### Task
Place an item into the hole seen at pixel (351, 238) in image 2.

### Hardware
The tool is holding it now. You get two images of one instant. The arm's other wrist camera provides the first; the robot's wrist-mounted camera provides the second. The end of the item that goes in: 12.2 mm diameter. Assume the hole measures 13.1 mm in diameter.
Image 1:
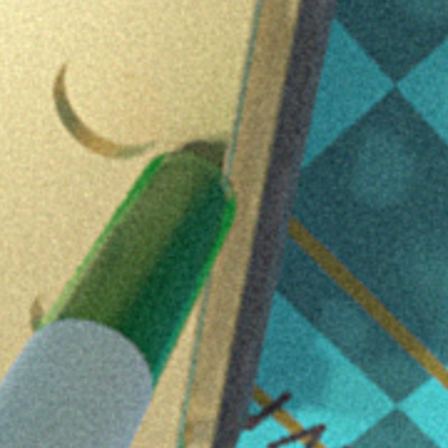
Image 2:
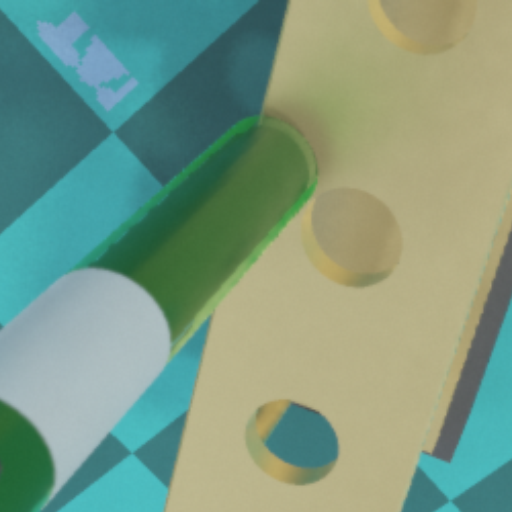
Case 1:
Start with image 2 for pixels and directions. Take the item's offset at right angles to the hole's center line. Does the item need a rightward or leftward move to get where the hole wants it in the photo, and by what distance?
Rightward, 8.0 mm
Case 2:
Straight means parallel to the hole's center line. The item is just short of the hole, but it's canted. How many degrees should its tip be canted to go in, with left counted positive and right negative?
+2°
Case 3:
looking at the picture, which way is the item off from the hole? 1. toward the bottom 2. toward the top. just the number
2
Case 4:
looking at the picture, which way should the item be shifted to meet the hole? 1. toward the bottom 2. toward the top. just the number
1
